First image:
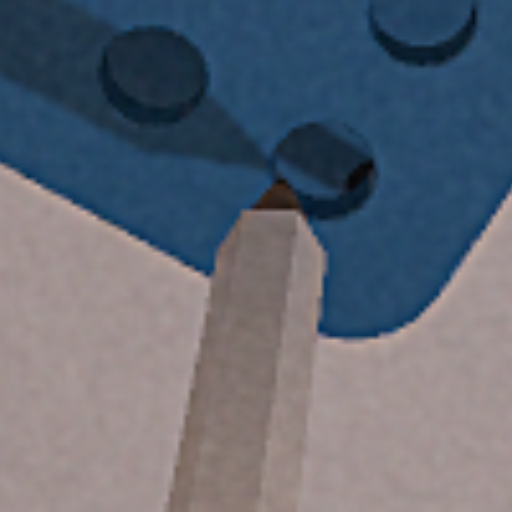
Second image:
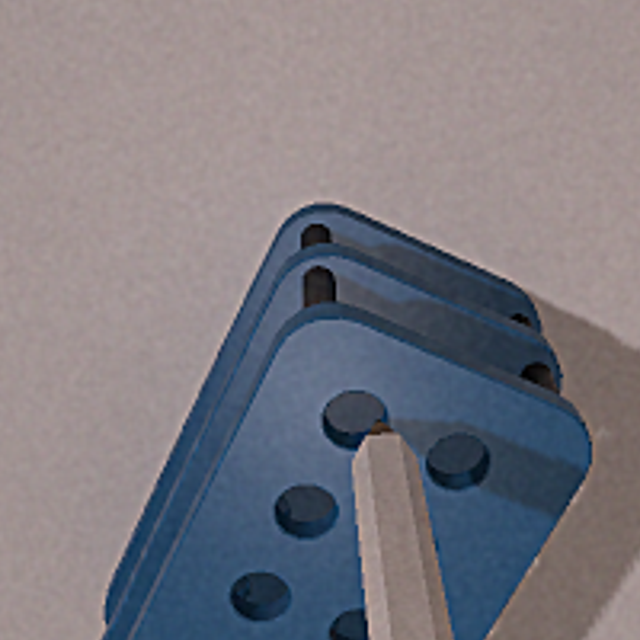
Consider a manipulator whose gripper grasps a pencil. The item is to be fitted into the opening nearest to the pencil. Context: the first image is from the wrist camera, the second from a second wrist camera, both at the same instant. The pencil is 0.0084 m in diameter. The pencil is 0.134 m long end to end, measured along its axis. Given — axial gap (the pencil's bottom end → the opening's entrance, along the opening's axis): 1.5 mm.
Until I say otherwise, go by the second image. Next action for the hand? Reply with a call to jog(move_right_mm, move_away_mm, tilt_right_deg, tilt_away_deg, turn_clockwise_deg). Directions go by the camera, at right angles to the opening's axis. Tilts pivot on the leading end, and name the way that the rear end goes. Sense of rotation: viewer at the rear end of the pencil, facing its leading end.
jog(-3.2, 0.2, 0, 3, 0)
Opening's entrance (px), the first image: [321, 172]
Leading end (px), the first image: [282, 181]
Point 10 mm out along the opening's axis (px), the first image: [315, 222]
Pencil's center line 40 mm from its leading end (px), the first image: [241, 450]
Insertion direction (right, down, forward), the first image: [0.14, -0.39, 0.91]
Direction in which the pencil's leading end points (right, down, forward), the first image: [0.14, -0.44, 0.89]
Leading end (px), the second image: [378, 422]
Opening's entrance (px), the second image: [355, 421]
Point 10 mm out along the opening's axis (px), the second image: [358, 455]
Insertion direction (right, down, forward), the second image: [-0.13, -0.39, 0.91]
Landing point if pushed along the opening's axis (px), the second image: [378, 417]
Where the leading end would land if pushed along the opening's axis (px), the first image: [283, 174]
